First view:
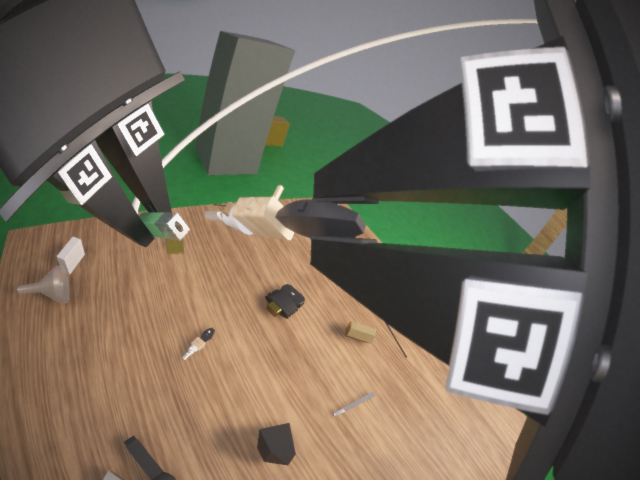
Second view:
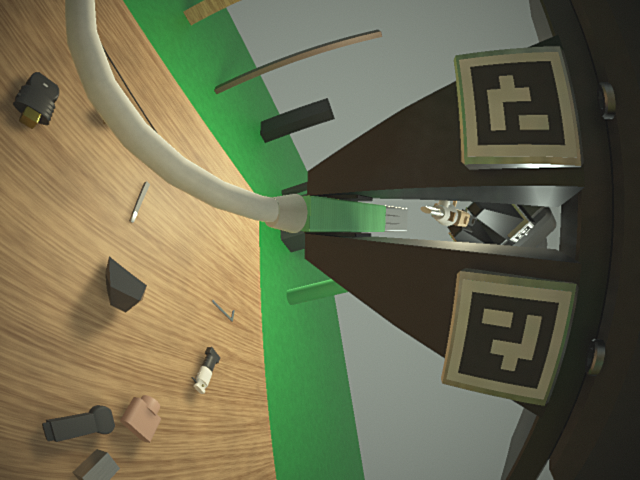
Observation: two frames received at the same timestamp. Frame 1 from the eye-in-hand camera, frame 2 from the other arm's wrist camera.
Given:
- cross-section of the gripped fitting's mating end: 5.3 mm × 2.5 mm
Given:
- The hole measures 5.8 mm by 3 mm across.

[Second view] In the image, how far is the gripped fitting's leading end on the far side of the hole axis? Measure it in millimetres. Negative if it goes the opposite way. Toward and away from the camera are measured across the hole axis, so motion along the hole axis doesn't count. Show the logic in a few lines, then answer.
The second view: leading end at (426, 209), hole at (394, 219)
The first view: leading end at (209, 216), hole at (178, 226)
Let g be the gap along the axis, d the offset away from the second view's camera, and s the offset downward in the second view
s ≈ -4.7 mm
In the second view it looks 11.9 mm out along the axis: 0.51 g - 0.86 d - 0.04 s = 11.9
In the first view it looks 11.2 mm out along the axis: 0.48 g + 0.68 d - 0.54 s = 11.2
Solving: g = 20.3 mm, d = -1.6 mm
Answer: -1.6

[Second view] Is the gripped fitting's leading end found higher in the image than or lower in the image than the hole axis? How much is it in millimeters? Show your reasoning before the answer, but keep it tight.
Leading end at (426, 209), hole at (394, 219)
Gap along the axis ≈ 20.3 mm
Pushed straight in, it lands at (400, 205)
Its miss has a component of 14.7 px up in the image
Scale that way ≈ 3.11 px/mm
Offset = 14.7 / 3.11 = 4.7 mm
Answer: 4.7 mm higher

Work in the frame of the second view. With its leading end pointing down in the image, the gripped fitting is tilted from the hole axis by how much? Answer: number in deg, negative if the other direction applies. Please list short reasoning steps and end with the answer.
Leading end at (426, 209)
50 mm back along its center line: (463, 217)
If it were straight, that would be at (463, 216)
The difference has a component of 1.2 px down in the image
At about 1.89 px/mm, that's 1.2 / 1.89 = 0.6 mm
Its rear end leans asin(0.6 / 50) = 1° that way, so its leading end points up in the image
Answer: -1

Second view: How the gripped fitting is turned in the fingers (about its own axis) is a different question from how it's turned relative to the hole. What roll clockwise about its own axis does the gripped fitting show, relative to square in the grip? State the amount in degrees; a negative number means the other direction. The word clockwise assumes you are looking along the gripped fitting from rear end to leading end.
31

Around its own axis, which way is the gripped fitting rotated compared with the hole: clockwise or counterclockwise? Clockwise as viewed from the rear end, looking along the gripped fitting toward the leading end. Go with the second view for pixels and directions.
counterclockwise

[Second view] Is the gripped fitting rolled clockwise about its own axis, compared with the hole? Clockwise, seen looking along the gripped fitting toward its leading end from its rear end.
no

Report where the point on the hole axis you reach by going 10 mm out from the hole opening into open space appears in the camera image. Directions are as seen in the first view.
(190, 227)

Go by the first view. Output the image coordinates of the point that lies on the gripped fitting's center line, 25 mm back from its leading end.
(254, 218)

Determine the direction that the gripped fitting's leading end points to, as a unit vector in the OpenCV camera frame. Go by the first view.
[-0.83, -0.08, 0.55]

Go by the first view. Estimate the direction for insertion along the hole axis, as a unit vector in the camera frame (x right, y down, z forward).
[-0.84, -0.07, 0.54]

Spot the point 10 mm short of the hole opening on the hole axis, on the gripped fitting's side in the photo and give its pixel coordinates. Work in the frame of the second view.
(408, 220)

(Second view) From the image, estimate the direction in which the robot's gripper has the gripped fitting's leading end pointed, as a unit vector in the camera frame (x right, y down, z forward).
[-0.71, 0.01, -0.70]

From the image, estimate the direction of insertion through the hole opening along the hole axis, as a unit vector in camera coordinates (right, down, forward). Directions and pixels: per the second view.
[-0.71, 0.02, -0.70]

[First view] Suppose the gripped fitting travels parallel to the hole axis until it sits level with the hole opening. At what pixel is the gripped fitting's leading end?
(183, 215)

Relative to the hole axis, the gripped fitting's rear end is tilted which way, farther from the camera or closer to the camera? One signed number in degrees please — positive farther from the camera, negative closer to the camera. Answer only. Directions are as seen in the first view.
-1
